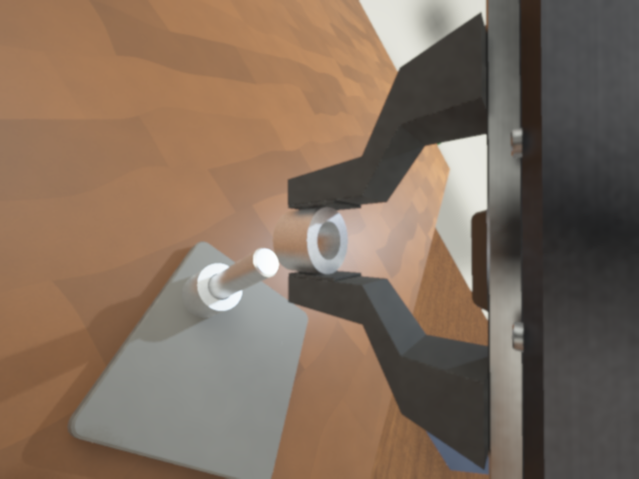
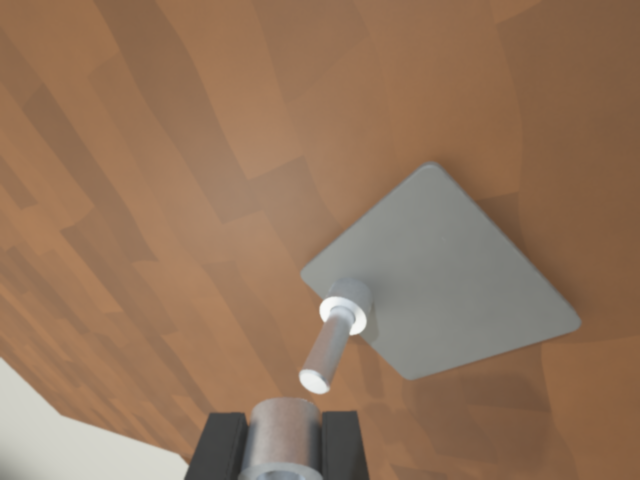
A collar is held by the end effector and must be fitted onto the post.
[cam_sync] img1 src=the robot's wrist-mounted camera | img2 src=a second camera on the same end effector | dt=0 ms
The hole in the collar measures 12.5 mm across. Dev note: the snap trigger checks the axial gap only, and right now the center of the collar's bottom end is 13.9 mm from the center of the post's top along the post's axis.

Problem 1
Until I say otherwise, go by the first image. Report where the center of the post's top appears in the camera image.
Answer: (267, 261)
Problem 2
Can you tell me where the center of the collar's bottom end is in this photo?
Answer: (295, 240)
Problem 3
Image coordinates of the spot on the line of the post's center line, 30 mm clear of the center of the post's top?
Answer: (326, 229)
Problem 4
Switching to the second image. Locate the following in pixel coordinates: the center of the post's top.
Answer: (313, 383)
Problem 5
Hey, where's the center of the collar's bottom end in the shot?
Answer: (286, 416)
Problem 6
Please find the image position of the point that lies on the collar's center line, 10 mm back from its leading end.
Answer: (283, 456)
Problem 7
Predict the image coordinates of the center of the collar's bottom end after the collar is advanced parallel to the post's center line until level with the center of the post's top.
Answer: (305, 376)
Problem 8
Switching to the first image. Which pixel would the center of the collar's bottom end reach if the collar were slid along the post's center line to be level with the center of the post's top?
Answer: (270, 254)
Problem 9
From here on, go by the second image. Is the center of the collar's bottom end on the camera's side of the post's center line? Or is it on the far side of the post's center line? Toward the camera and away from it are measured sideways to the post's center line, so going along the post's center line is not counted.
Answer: Camera's side
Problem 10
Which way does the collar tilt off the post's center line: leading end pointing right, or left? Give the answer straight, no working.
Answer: Left
